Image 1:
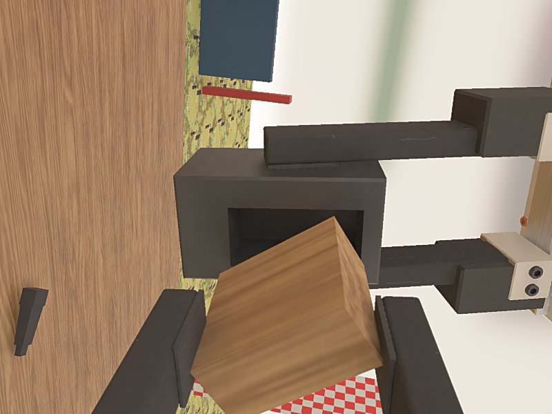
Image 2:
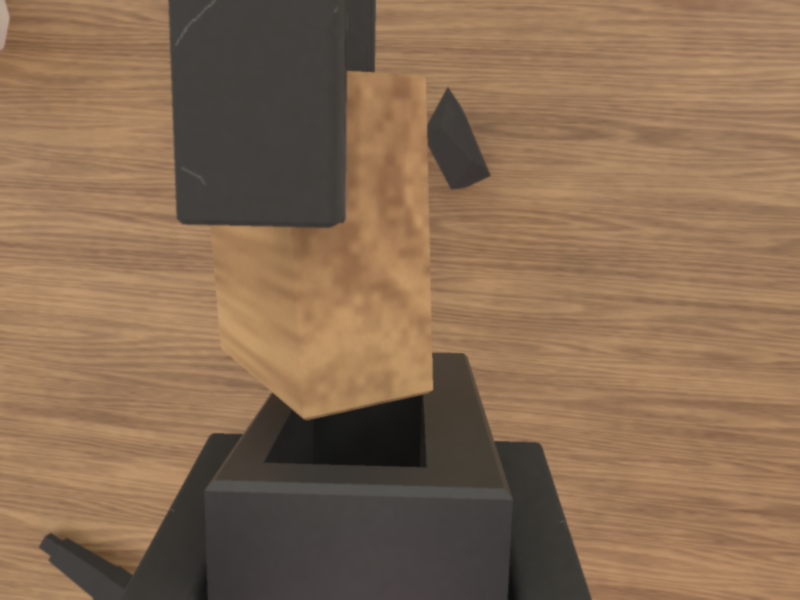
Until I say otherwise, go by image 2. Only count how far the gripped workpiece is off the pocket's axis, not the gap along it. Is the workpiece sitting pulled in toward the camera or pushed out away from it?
Pushed out away from the camera, 2.0 mm.

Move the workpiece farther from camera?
No

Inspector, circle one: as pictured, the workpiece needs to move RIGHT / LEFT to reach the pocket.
Right

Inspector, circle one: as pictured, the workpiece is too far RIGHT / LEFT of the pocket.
Left

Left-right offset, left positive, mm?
7.7 mm

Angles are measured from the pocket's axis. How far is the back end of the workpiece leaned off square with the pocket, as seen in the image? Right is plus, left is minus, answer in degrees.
-3.1°

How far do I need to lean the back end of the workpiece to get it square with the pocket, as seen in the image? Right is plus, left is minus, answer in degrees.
3.1°

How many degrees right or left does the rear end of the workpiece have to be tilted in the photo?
3.1° right.
